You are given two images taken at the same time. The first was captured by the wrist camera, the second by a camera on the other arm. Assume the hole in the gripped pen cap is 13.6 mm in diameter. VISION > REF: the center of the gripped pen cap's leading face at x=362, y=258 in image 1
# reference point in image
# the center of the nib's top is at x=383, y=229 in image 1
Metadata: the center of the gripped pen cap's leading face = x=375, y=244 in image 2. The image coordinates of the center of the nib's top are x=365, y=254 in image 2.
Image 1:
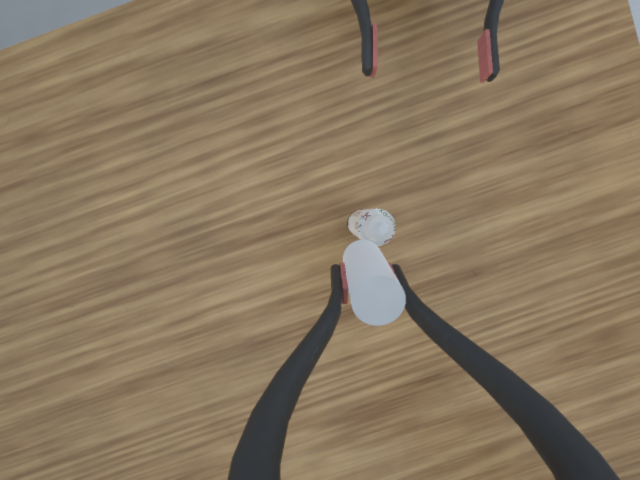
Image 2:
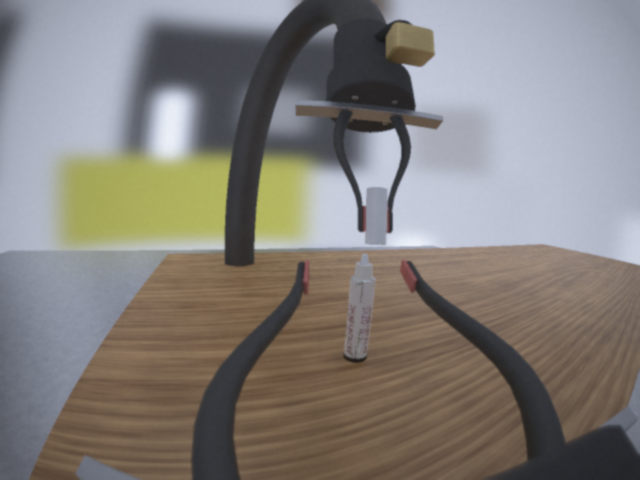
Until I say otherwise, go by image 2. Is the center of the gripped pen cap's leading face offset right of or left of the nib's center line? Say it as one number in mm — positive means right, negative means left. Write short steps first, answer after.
Leading end at x=375, y=244, nib at x=365, y=254
Gap along the axis ≈ 5.8 mm
Pushed straight on, it lands at x=374, y=252
Its miss has a component of 9.6 px right
Scale that way ≈ 1.38 px/mm
Offset = 9.6 / 1.38 = 7.0 mm
Answer: 7.0
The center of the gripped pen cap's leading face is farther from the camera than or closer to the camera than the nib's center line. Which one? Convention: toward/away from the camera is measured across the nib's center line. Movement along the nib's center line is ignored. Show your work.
Leading end at x=375, y=244, nib at x=365, y=254
Gap along the axis ≈ 5.8 mm
Pushed straight on, it lands at x=374, y=252
Its miss has a component of 3.4 px farther from the camera
Scale that way ≈ 0.25 px/mm
Offset = 3.4 / 0.25 = 13.6 mm
Answer: farther
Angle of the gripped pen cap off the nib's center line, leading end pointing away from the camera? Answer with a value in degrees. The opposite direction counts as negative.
-10
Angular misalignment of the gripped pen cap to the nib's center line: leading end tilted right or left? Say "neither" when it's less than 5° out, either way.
neither
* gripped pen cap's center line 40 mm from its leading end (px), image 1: x=377, y=298
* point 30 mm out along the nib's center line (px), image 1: x=400, y=233
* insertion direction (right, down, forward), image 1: [0.00, -0.08, 1.00]
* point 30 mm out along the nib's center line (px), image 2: x=367, y=211
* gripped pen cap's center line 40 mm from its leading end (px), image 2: x=376, y=191
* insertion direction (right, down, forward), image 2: [-0.05, 0.99, 0.15]
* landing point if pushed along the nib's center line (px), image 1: x=360, y=256
